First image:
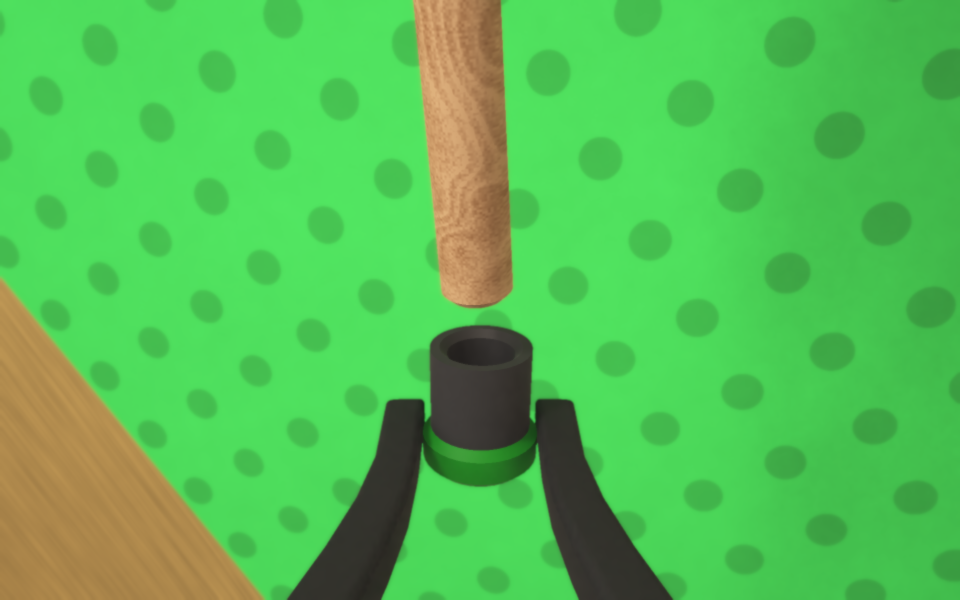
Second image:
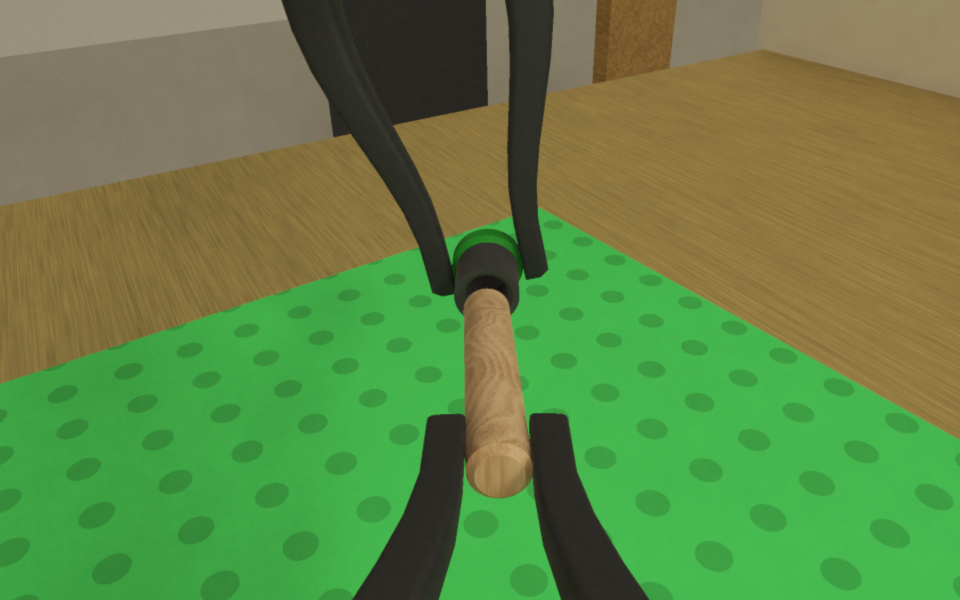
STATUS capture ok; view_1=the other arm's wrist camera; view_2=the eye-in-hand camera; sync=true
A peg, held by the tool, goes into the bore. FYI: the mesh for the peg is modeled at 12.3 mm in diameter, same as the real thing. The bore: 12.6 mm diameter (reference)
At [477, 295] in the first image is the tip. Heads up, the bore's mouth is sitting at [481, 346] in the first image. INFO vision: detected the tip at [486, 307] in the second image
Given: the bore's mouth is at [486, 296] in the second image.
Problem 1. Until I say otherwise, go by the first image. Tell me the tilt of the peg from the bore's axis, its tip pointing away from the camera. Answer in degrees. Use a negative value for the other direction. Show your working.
If it were straight, the peg would be seen about 68° from end-on
It's seen about 62° from end-on
Its back end leans 68 - 62 = 6° closer to the camera, so its tip points farther from the camera
Answer: 6

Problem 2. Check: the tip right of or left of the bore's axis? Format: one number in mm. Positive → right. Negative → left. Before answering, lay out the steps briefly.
Tip at [477, 295], bore at [481, 346]
Gap along the axis ≈ 11.2 mm
Pushed straight in, it lands at [477, 354]
Its miss has a component of 4.2 px left
Scale that way ≈ 5.57 px/mm
Offset = 4.2 / 5.57 = 0.8 mm
Answer: -0.8

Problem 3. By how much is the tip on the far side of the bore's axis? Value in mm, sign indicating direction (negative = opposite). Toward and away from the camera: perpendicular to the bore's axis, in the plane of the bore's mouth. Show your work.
The first image: tip at [477, 295], bore at [481, 346]
The second image: tip at [486, 307], bore at [486, 296]
Let g be the gap along the axis, d the offset away from the first image's camera, and s the offset to the right in the first image
s ≈ -0.7 mm
In the first image it looks 8.7 mm out along the axis: 0.9 g + 0.44 d = 8.7
In the second image it looks 2.9 mm out along the axis: 0.51 g + 0.84 d + 0.21 s = 2.9
Solving: g = 11.2 mm, d = -3.2 mm
Answer: -3.2

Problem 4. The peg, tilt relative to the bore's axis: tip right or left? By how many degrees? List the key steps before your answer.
Tip at [477, 295]
30 mm back along its center line: [465, 121]
If it were straight, that would be at [480, 117]
The difference has a component of 14.1 px left
At about 6.5 px/mm, that's 14.1 / 6.5 = 2.2 mm
Its back end leans asin(2.2 / 30) = 4° that way, so its tip points right
Answer: 4 degrees right

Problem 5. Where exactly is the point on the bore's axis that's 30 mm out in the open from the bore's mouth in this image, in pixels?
[483, 183]

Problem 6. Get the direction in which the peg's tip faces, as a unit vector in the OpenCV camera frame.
[0.06, 0.88, 0.48]

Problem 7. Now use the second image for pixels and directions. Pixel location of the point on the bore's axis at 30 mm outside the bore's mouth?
[485, 357]

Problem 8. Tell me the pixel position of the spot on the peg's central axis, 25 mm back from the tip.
[489, 350]

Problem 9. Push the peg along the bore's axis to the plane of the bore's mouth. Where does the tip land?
[486, 286]

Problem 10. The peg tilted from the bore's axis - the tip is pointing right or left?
left
